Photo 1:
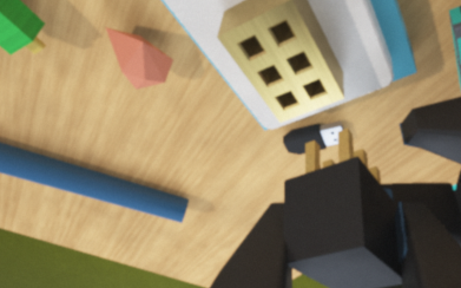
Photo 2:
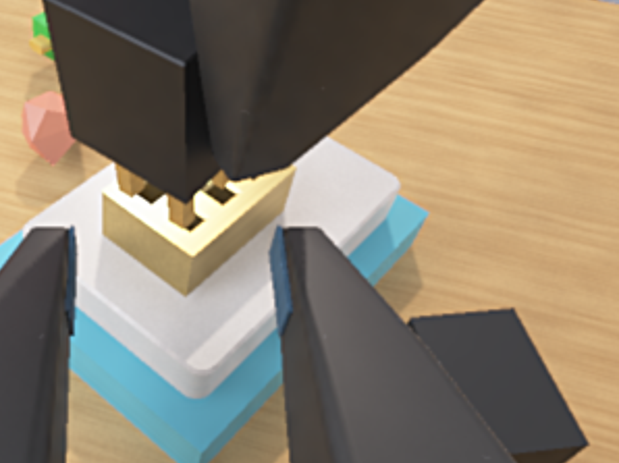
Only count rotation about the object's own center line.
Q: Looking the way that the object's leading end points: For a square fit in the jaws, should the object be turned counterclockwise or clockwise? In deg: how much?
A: Clockwise, 28.7°

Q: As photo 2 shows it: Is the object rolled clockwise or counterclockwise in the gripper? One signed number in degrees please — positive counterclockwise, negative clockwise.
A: 28.7

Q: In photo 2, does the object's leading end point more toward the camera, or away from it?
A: Away
